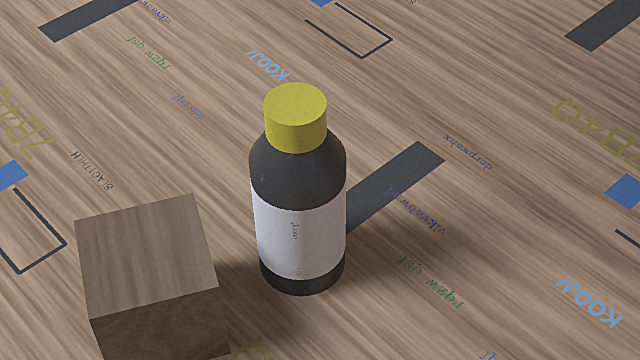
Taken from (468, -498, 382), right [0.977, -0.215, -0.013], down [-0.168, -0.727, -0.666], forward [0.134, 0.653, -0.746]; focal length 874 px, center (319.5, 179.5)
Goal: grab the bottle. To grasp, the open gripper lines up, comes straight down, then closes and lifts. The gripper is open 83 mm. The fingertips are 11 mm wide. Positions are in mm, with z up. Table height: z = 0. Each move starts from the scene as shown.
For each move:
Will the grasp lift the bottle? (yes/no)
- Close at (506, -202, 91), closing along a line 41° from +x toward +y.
no
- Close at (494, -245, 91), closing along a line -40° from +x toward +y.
no
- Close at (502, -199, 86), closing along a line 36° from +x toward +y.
no
